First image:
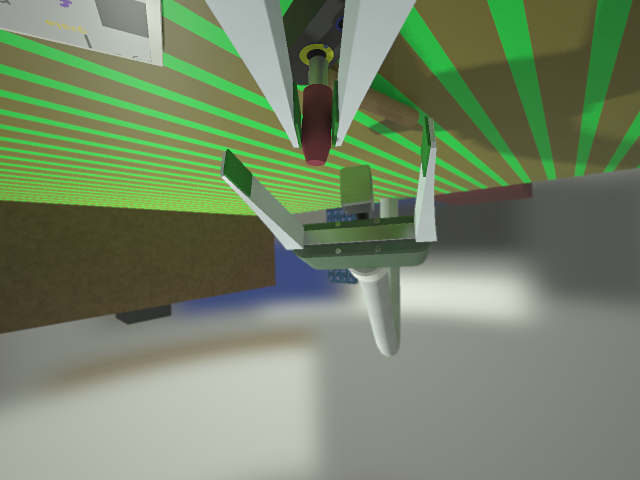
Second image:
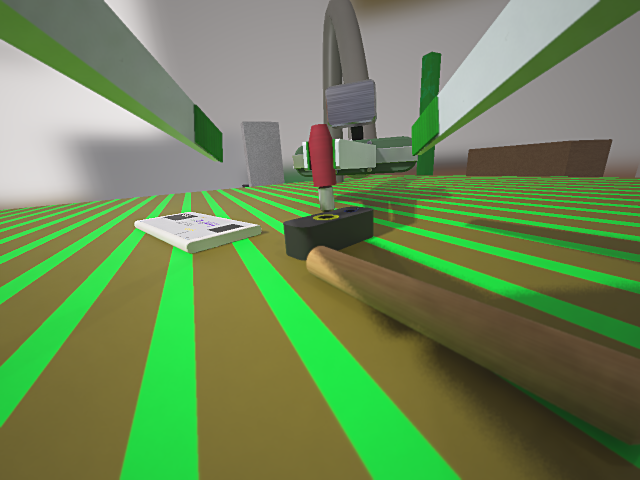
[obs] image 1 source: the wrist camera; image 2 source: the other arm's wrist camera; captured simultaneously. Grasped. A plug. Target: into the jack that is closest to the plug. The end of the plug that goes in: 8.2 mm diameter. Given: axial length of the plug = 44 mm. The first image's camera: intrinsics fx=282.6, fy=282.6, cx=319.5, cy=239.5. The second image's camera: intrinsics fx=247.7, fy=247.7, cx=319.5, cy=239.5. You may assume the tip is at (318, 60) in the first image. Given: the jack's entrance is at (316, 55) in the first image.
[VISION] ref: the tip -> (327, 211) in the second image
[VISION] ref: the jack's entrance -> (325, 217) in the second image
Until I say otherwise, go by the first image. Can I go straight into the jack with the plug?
No. Tilt the plug's back end 3 degrees to the right, pivoting on its tip. Shift the plug 1 mm to the left and 2 mm further from the camera. Then slide it straight in.
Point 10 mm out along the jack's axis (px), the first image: (317, 78)
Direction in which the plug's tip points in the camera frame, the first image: [0.03, -1.00, 0.04]
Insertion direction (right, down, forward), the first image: [-0.03, -1.00, 0.01]
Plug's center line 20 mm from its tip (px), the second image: (324, 174)
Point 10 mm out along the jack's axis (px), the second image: (324, 199)
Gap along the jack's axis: 3 mm
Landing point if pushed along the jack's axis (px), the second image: (328, 216)
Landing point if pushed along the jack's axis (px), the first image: (318, 53)
